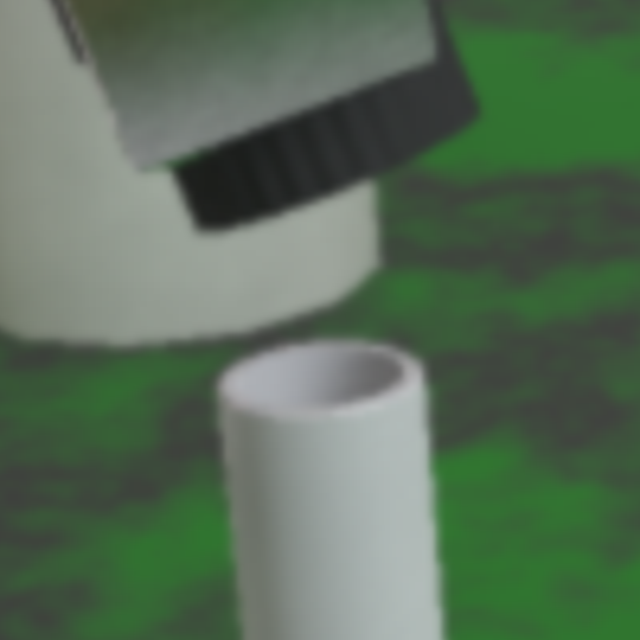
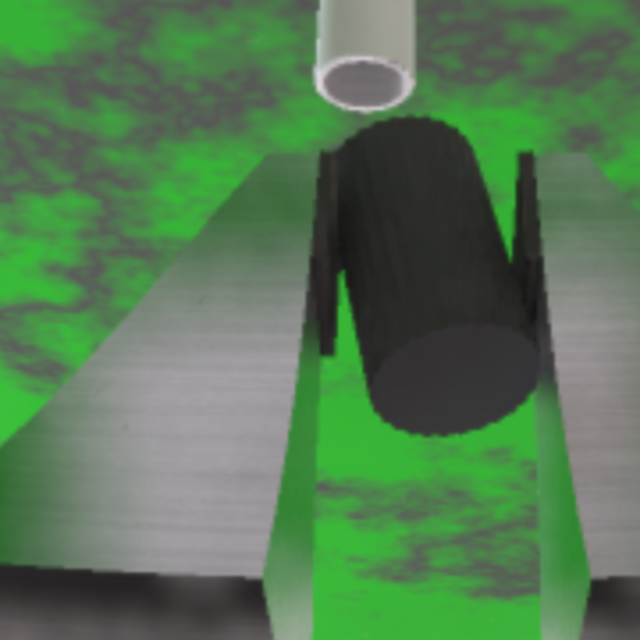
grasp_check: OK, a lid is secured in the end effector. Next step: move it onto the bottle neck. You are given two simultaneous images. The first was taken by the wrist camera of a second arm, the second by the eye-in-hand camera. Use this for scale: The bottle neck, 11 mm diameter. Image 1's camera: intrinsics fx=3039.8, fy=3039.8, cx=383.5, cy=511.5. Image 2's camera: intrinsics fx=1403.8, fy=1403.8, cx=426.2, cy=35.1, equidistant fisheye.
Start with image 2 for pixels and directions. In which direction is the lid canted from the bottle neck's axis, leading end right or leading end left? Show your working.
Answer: Leading end at [401, 174]
20 mm back along its center line: [437, 308]
If it were straight, that would be at [398, 342]
The difference has a component of 36.7 px right
At about 10.03 px/mm, that's 36.7 / 10.03 = 3.7 mm
Its rear end leans asin(3.7 / 20) = 11° that way, so its leading end points left
=> Left
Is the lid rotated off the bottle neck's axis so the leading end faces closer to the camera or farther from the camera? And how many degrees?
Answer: 17 degrees farther
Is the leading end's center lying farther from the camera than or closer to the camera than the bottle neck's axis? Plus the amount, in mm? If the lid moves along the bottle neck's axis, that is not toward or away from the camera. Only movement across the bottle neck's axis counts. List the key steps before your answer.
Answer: Image 2: leading end at [401, 174], bottle neck at [364, 84]
Image 1: leading end at [338, 170], bottle neck at [320, 376]
Let g be the gap along the axis, d the offset away from image 2's camera, and s the offset to the right in image 2
s ≈ 4.3 mm
In image 2 it looks 9.5 mm out along the axis: 0.82 g + 0.57 d - 0.01 s = 9.5
In image 1 it looks 2.0 mm across the axis (right is positive): 0.99 d - 0.12 s = 2.0
Solving: g = 9.9 mm, d = 2.5 mm
=> 2.5 mm farther
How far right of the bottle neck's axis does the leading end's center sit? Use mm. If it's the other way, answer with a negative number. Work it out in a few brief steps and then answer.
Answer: Leading end at [401, 174], bottle neck at [364, 84]
Gap along the axis ≈ 9.9 mm
Pushed straight on, it lands at [402, 98]
Its miss has a component of 38.7 px right
Scale that way ≈ 8.95 px/mm
Offset = 38.7 / 8.95 = 4.3 mm
=> +4.3
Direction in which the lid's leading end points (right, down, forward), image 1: [0.38, 0.89, 0.24]
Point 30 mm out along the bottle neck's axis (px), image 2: [355, 331]
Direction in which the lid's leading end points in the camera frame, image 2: [-0.19, -0.59, 0.79]
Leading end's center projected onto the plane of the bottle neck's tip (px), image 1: [353, 344]
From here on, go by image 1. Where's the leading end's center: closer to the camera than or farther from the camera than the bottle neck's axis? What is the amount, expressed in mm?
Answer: 4.6 mm farther
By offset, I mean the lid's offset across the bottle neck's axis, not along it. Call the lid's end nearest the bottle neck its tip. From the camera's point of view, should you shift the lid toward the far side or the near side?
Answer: The near side
